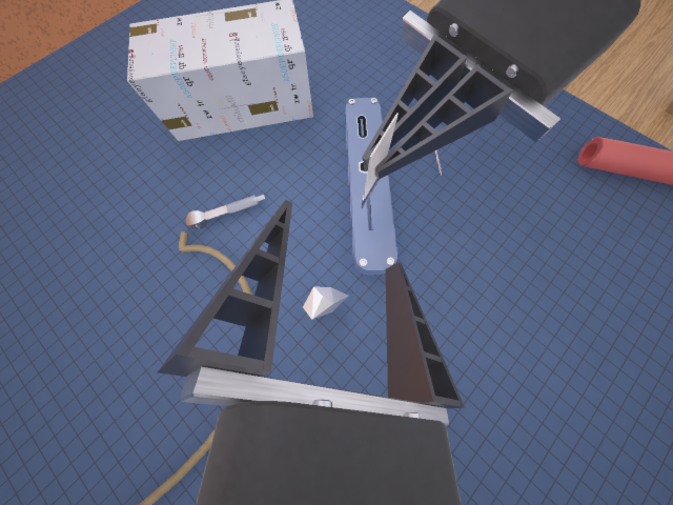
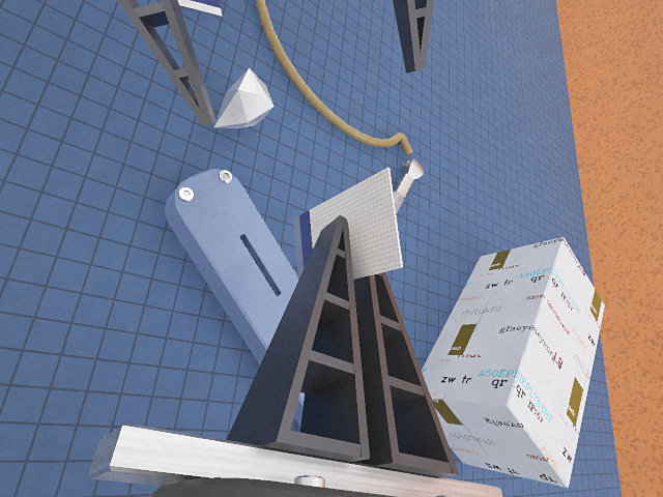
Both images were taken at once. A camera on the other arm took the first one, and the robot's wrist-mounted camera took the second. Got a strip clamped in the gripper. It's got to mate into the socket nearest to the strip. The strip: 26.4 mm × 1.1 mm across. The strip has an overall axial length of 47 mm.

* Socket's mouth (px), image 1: (369, 211)
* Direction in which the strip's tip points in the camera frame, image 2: [-0.59, 0.22, 0.78]
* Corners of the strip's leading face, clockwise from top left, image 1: (380, 174), (382, 175), (362, 208), (361, 207)
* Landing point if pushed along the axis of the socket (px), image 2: (265, 268)

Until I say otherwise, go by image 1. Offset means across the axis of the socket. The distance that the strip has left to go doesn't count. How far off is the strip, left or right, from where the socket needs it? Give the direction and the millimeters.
1 mm left

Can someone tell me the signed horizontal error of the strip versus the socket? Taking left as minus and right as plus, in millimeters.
-1 mm

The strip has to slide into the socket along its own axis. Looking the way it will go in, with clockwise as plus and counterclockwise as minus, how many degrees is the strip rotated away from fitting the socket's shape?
+32°

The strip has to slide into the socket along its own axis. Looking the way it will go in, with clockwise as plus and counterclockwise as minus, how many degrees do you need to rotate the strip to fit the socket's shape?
-32°

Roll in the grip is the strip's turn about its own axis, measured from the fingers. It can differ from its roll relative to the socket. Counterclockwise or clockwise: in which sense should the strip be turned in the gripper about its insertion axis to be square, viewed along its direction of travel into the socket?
Clockwise
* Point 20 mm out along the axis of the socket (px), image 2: (286, 254)
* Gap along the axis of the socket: 24 mm
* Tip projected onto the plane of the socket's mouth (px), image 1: (367, 209)
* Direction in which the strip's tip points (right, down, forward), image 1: [0.02, 0.29, 0.96]
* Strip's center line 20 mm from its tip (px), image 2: (331, 241)
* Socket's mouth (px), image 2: (261, 265)
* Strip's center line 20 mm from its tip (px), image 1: (376, 171)
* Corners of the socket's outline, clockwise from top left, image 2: (239, 236), (244, 233), (281, 293), (277, 296)
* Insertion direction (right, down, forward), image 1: [0.02, 0.29, 0.96]
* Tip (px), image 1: (371, 191)

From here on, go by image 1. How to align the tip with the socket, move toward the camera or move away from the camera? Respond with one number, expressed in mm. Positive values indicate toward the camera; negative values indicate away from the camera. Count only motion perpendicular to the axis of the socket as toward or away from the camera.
2

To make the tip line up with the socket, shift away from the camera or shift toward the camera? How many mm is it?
Toward, 2 mm
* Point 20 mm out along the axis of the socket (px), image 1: (372, 197)
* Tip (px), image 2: (297, 255)

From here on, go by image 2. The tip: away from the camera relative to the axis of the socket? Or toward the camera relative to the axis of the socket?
Away

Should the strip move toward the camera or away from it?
toward

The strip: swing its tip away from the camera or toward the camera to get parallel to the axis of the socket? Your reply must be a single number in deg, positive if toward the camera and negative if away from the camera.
0
